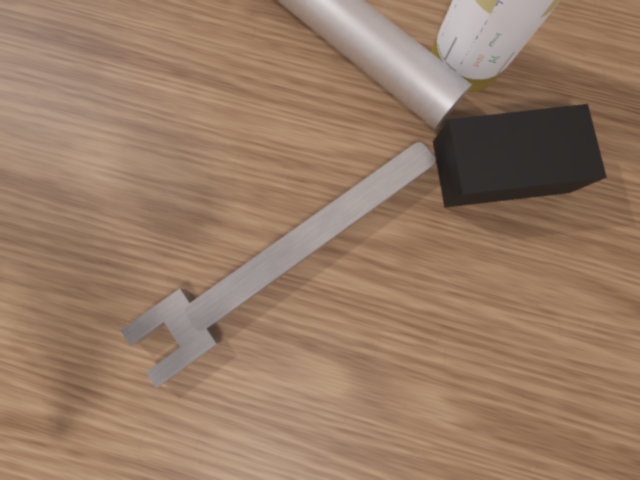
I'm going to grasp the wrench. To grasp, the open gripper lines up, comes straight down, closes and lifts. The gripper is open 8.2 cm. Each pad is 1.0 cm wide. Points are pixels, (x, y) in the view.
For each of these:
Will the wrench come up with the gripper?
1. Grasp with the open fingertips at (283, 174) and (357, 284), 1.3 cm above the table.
No.
